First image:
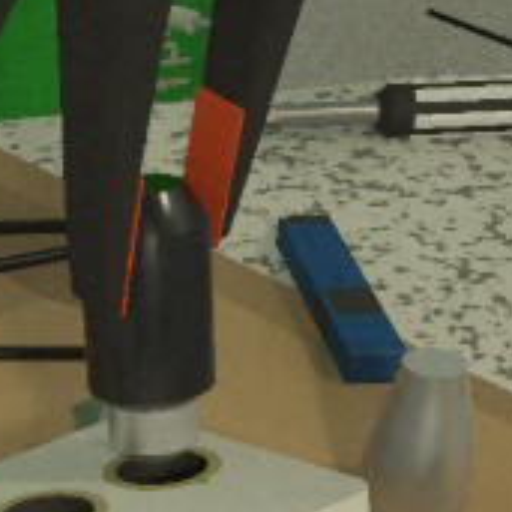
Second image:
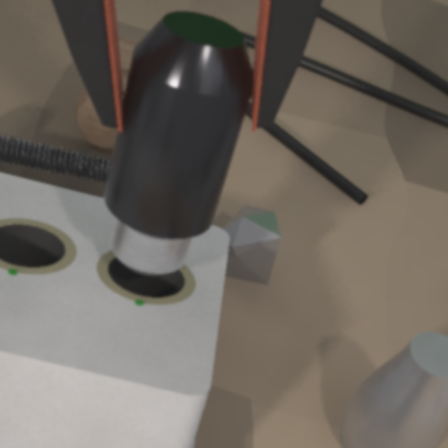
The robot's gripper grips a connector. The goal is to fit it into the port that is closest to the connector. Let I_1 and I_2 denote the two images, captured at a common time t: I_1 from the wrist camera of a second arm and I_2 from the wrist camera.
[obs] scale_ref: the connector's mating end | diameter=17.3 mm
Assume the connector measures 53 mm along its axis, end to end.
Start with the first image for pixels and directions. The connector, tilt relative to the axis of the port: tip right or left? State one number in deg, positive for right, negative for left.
-3

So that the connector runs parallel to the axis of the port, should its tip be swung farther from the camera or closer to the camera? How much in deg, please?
closer, 1 degree
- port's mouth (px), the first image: [161, 467]
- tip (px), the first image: [154, 450]
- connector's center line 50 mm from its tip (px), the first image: [142, 198]
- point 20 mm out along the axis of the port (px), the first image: [151, 371]
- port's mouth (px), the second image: [146, 274]
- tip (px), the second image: [146, 258]
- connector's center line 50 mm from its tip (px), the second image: [200, 43]
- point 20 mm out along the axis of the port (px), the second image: [164, 197]
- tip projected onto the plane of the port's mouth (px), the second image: [143, 272]
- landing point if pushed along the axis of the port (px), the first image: [156, 468]
